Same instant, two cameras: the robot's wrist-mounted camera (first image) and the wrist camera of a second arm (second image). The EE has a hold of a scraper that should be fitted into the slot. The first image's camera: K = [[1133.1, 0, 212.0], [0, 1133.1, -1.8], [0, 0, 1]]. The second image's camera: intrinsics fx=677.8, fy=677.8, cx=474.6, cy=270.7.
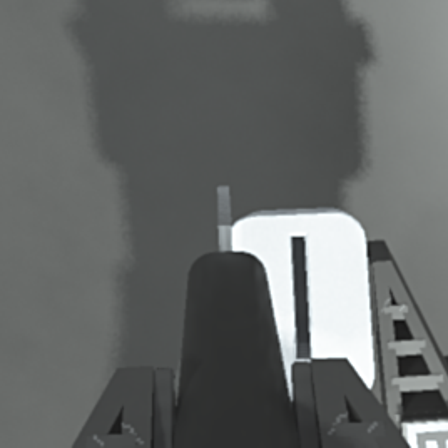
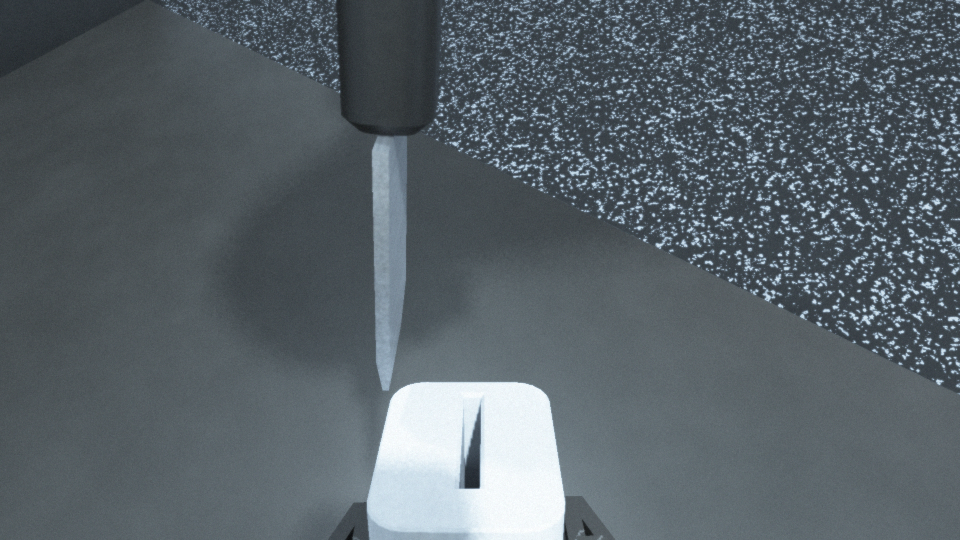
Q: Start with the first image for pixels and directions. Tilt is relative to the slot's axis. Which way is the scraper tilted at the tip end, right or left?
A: Left

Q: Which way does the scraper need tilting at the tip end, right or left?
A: Right

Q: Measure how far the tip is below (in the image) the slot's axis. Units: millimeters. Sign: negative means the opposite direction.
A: -11.6

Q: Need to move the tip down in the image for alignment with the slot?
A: yes

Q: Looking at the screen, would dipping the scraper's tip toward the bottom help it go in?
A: Yes

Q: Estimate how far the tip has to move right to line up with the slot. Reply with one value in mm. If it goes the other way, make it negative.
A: 14.1

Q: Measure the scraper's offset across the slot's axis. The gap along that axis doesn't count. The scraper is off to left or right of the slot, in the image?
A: Left
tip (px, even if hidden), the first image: (225, 237)
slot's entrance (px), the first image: (300, 297)
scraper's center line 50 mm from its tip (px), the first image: (229, 313)
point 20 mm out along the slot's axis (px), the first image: (300, 308)
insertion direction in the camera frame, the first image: [0.08, 0.16, 0.98]
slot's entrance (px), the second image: (471, 435)
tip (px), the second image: (392, 355)
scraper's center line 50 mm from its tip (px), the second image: (391, 59)
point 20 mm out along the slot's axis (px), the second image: (470, 321)
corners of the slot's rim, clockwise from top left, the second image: (463, 394), (481, 394), (480, 486), (458, 485)
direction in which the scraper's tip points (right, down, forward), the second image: [-0.06, 0.84, 0.54]
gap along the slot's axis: 7.4 mm
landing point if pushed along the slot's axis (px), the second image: (394, 392)
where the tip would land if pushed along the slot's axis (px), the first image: (228, 236)

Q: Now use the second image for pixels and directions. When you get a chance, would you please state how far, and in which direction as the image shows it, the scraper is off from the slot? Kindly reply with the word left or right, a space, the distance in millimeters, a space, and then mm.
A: left 12.4 mm

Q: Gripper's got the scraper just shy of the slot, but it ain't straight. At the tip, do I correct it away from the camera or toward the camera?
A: Toward
